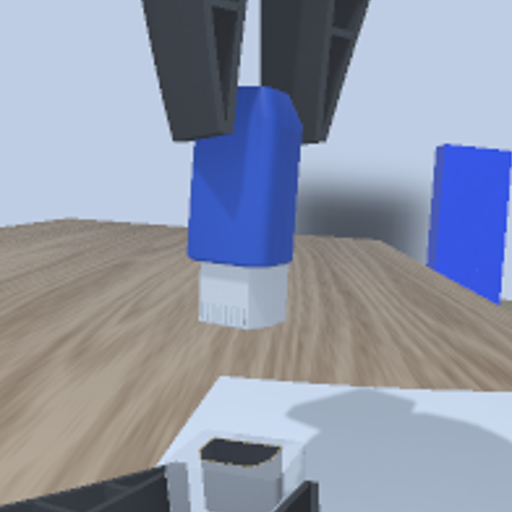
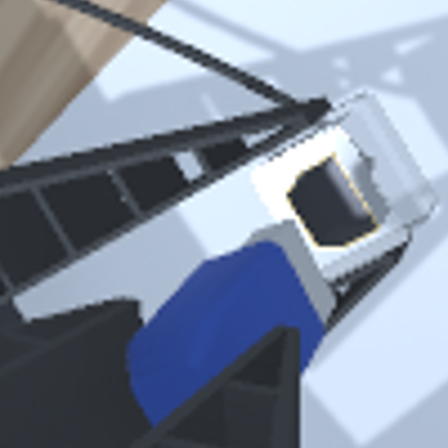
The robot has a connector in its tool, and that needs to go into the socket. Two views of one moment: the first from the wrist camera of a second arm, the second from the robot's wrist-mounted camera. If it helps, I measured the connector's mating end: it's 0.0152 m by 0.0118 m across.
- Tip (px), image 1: (238, 320)
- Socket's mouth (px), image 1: (236, 452)
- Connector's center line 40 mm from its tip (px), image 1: (251, 113)
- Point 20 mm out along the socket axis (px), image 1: (232, 359)
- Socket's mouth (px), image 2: (328, 207)
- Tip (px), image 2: (283, 270)
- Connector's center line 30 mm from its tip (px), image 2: (220, 358)
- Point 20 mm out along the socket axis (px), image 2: (296, 242)
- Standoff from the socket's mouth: 28 mm
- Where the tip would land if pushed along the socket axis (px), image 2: (329, 217)
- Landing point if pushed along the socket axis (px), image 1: (242, 455)
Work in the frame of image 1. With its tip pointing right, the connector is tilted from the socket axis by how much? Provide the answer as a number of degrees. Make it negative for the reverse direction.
-2
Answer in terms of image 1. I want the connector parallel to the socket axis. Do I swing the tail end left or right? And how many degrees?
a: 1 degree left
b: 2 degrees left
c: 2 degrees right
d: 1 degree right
b
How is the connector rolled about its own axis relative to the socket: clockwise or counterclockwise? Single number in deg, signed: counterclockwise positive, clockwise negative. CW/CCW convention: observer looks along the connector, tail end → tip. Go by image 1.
-7
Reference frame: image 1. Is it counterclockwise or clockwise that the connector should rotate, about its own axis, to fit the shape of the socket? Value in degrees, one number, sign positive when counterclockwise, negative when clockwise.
7
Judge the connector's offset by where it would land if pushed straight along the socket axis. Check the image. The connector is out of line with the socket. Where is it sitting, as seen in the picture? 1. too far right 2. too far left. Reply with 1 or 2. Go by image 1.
1
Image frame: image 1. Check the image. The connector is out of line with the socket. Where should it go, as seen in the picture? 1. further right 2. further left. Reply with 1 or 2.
2
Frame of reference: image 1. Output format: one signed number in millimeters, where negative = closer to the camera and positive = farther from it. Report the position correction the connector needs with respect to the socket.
2
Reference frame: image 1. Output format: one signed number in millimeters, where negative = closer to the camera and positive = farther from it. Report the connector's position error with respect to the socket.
-2
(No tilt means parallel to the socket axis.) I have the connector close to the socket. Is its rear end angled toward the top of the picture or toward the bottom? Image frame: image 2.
Bottom
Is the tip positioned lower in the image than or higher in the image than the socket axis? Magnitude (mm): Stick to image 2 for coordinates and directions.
Lower, 2 mm
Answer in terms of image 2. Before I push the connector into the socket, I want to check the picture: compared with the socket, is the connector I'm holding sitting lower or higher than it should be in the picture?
lower
